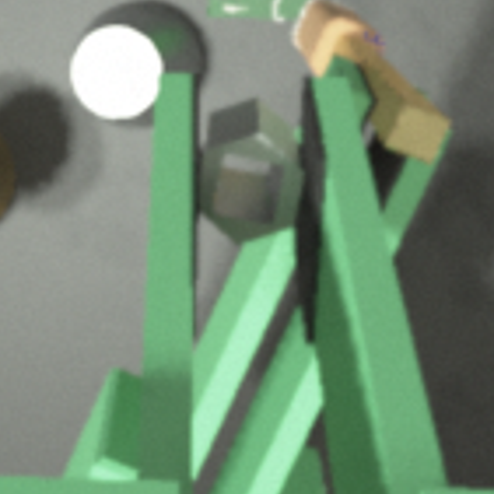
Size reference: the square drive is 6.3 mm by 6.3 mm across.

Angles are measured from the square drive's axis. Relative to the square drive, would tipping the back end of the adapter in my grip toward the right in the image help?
Yes
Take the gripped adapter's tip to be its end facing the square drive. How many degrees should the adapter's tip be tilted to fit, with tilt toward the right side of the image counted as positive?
-3°
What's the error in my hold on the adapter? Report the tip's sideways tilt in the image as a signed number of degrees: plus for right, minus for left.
3°
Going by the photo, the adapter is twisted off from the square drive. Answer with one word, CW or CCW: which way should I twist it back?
CW
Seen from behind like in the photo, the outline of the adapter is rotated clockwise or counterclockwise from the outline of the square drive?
counterclockwise
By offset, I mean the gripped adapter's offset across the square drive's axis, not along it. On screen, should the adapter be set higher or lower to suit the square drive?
higher
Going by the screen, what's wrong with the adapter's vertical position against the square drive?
It's low
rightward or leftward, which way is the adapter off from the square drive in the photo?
leftward
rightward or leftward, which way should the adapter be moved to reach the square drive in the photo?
rightward
